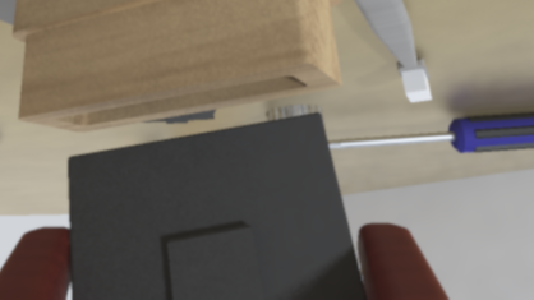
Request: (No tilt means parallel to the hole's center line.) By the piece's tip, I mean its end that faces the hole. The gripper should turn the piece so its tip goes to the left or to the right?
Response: So the tip goes to the right.
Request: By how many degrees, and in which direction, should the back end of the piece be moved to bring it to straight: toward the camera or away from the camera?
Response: 3.6°, away from the camera
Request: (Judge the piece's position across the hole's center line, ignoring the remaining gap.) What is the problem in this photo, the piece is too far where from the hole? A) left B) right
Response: B
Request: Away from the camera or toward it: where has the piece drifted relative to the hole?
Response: Away from it
